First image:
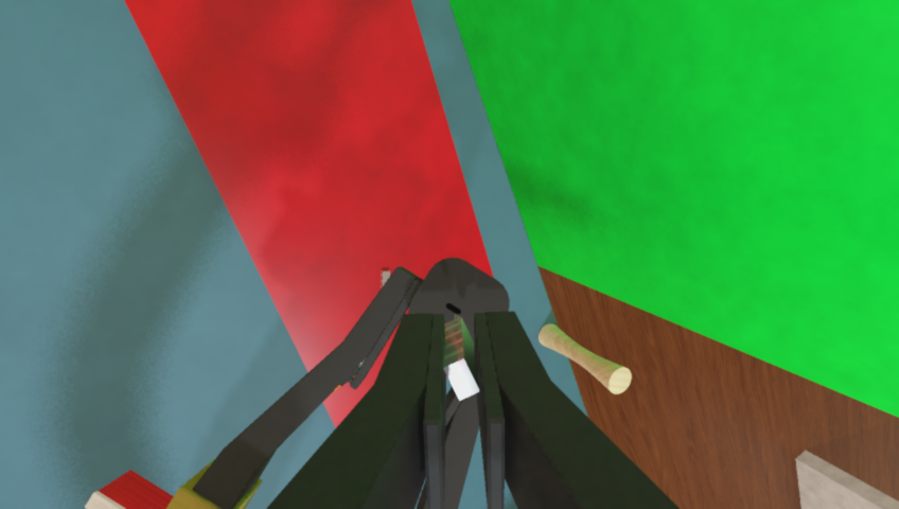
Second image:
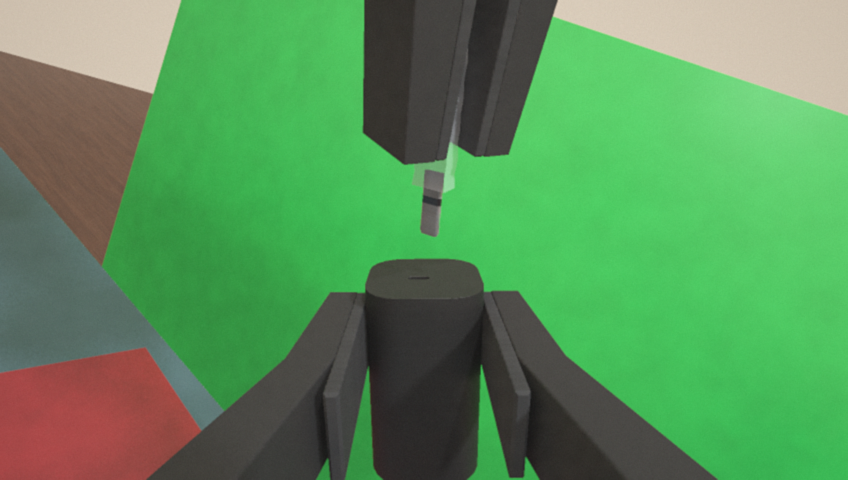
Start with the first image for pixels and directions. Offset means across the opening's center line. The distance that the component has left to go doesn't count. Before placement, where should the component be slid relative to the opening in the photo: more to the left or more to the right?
It should be slid more to the left.
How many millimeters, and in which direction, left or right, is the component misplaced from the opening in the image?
1 mm, right
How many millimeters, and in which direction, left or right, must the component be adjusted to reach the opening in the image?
1 mm, left
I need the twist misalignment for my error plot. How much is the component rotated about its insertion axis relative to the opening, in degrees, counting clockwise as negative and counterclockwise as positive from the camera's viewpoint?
-33°
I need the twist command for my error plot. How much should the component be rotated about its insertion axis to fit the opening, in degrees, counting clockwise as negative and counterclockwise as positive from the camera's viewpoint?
33°
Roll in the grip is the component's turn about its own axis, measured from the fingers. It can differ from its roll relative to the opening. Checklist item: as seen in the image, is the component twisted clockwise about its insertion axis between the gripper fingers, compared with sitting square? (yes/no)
No
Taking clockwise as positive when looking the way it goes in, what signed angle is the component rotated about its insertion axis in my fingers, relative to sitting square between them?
-24°
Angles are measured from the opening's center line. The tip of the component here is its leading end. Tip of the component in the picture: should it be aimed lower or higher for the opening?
lower
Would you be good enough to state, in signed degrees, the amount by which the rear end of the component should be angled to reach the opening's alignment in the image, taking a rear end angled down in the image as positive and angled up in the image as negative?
-10°
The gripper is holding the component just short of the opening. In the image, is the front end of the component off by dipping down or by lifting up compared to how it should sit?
up
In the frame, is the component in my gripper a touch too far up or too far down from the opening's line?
down
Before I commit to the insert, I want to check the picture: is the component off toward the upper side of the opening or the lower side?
It's off toward the lower side in the picture.
